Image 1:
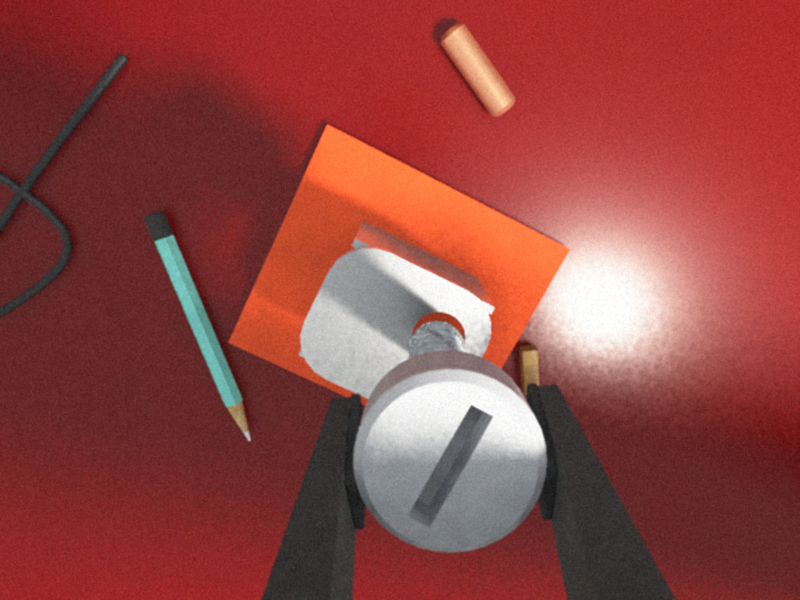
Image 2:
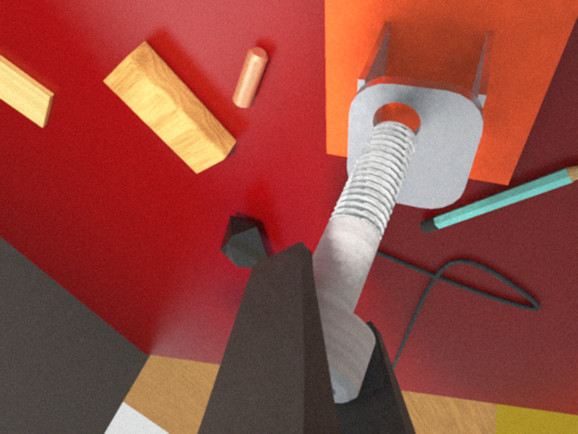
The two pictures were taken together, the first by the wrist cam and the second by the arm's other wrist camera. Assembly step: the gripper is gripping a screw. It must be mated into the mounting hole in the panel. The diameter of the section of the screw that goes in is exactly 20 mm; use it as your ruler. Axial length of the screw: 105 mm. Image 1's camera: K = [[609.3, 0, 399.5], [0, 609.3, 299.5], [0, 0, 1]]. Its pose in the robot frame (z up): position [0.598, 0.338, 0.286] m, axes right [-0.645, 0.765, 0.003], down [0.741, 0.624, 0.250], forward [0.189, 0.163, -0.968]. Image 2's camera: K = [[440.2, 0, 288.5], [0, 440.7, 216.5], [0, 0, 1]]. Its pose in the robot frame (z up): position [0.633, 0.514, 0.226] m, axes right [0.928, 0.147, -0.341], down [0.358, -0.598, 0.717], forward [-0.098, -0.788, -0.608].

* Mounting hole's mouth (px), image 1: (438, 337)
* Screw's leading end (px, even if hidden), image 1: (436, 346)
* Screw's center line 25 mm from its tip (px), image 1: (438, 363)
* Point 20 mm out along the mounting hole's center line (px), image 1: (442, 355)
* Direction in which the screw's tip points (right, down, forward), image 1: [0.04, -0.15, 0.99]
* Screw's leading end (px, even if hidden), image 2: (393, 138)
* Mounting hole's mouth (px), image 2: (396, 123)
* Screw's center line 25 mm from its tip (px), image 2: (375, 181)
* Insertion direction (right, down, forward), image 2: [0.34, -0.72, 0.61]
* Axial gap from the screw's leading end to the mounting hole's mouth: 9.5 mm
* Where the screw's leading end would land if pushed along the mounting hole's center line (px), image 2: (398, 125)
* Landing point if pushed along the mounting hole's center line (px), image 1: (435, 338)

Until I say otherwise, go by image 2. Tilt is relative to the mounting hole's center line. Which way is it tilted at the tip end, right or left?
right

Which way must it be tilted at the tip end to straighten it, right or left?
left

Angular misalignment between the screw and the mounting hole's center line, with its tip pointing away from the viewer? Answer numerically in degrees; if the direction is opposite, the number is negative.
-5
